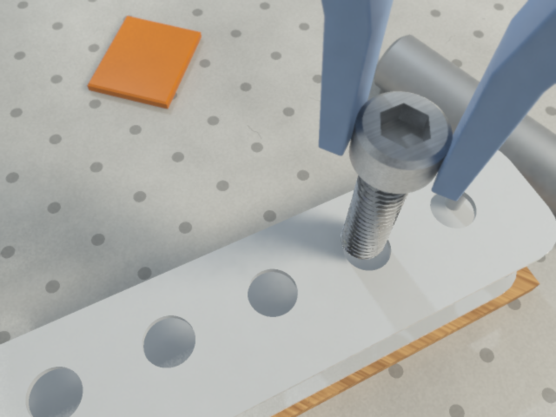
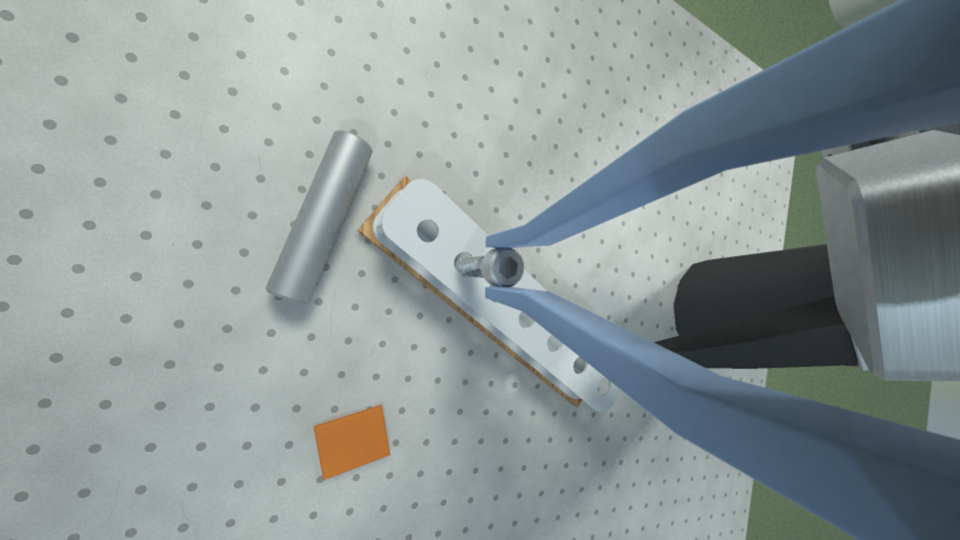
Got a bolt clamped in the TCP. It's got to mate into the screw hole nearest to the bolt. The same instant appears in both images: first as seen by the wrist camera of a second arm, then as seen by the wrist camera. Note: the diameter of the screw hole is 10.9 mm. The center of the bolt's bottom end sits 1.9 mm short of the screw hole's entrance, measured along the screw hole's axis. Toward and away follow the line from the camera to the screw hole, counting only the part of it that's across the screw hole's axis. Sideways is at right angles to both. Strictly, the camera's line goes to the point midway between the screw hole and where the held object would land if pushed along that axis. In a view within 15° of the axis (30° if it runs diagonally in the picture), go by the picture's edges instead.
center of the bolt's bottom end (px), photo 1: [362, 240]
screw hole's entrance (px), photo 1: [367, 248]
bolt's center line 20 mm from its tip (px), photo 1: [379, 195]
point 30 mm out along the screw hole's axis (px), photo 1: [395, 177]
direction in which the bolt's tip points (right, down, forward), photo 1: [-0.03, 0.48, 0.88]
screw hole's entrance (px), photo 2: [464, 262]
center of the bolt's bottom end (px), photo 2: [465, 266]
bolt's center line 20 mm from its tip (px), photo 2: [483, 266]
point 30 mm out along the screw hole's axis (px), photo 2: [492, 263]
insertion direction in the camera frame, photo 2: [-0.43, -0.02, 0.90]
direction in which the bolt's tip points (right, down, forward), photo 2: [-0.43, -0.02, 0.90]
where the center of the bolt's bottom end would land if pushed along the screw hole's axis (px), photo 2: [463, 266]
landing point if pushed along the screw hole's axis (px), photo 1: [361, 244]
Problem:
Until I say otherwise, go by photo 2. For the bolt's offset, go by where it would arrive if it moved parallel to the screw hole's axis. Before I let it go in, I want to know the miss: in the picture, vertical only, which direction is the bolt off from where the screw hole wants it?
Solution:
Down
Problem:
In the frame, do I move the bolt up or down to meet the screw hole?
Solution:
up
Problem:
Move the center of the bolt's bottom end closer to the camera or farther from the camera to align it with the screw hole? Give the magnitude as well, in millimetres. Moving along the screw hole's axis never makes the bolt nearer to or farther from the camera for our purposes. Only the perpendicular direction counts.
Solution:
0.3 mm farther
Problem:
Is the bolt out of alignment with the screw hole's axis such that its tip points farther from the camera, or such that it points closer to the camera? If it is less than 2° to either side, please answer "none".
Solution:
none
